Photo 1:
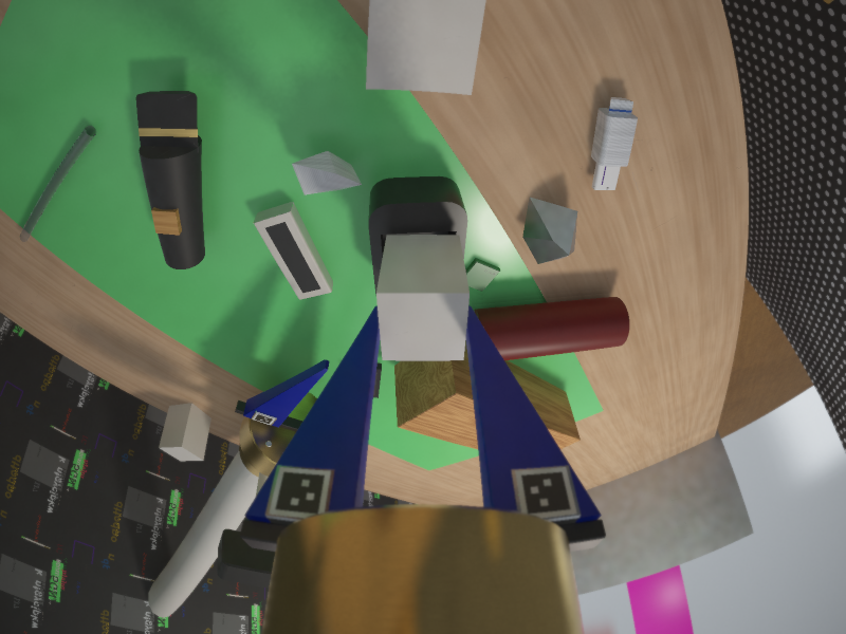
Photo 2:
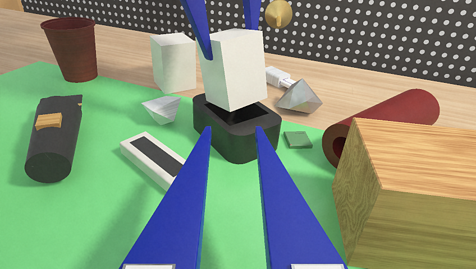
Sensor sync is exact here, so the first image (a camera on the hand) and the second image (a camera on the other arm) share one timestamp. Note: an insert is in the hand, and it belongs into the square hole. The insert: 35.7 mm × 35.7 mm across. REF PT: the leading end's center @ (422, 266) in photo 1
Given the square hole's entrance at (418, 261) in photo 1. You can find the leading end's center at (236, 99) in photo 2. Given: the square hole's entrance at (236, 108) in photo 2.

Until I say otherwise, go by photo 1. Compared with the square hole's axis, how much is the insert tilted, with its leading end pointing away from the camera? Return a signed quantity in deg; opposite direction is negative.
11

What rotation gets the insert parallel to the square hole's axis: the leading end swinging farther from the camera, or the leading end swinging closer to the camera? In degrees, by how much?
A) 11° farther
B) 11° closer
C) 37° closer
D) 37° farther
B

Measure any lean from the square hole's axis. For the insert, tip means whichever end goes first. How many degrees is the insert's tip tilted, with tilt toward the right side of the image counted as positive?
4°

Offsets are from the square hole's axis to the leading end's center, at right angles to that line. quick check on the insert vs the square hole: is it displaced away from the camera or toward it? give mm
toward the camera, 2.6 mm
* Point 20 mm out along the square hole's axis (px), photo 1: (421, 287)
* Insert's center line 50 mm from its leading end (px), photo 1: (422, 327)
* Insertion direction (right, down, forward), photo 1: [-0.08, -0.75, 0.66]
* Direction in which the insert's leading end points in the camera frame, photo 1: [0.00, -0.61, 0.79]
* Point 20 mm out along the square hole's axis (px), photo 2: (237, 86)
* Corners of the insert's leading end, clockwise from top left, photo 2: (206, 100), (241, 88), (267, 97), (230, 112)
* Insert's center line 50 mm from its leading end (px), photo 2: (228, 35)
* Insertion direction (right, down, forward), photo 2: [-0.05, 0.83, 0.56]
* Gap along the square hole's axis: 6.9 mm
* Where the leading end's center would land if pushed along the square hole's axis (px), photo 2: (235, 106)
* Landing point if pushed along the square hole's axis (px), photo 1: (421, 257)

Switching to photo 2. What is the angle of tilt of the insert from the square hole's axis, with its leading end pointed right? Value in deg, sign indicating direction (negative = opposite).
10

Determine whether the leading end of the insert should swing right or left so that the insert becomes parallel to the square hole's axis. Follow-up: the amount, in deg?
Left, 10°
